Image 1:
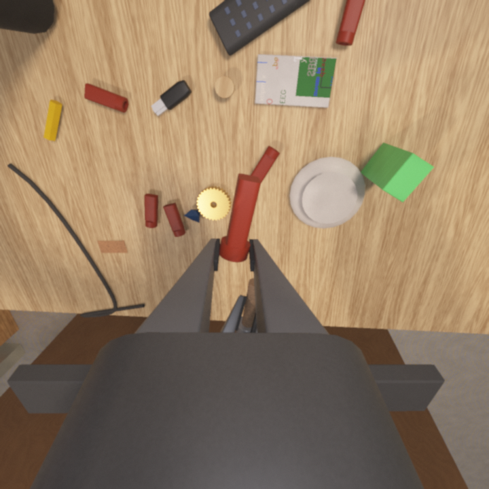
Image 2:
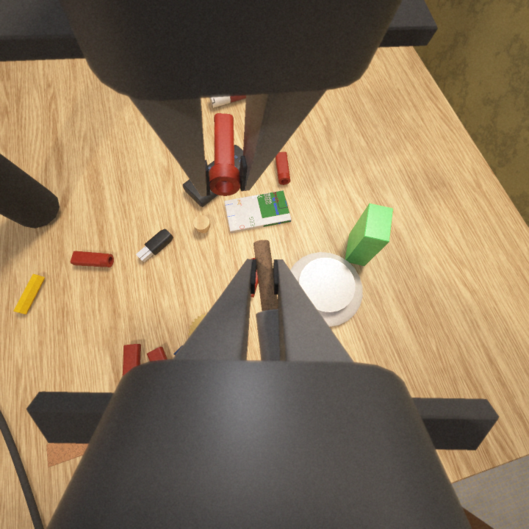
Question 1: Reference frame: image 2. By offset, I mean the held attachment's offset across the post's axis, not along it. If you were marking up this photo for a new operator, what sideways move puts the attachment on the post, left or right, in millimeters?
Right, 15.8 mm

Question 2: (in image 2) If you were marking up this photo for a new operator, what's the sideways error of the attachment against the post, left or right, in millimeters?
Left, 15.8 mm

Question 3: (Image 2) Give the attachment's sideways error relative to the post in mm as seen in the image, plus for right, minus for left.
-15.8 mm

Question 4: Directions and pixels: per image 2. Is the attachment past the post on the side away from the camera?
No

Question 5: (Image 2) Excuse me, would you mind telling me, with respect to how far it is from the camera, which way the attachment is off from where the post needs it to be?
Too near the camera

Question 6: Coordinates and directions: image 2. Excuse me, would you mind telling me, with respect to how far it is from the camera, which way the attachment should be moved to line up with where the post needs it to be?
Farther from the camera

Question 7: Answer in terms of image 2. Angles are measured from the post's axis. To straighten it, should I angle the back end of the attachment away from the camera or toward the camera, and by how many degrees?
Toward the camera, 7 degrees

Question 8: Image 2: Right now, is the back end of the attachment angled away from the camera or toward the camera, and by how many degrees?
Away from the camera, 7 degrees

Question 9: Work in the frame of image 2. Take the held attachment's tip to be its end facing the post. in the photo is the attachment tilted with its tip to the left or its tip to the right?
left
